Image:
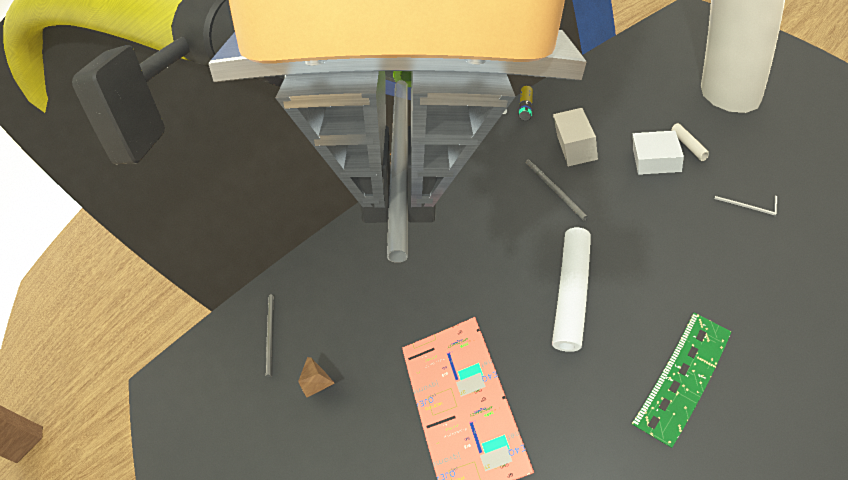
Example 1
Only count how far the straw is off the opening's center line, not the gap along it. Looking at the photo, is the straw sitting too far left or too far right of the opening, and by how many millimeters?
Too far left, 2.2 mm

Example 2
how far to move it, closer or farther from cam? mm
closer, 3.6 mm

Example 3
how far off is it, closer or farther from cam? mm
farther, 3.6 mm

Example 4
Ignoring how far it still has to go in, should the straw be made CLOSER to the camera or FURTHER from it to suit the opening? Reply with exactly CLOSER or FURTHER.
CLOSER

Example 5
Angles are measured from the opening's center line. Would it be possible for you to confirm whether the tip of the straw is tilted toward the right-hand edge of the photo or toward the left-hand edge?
It is tilted toward the left-hand edge.
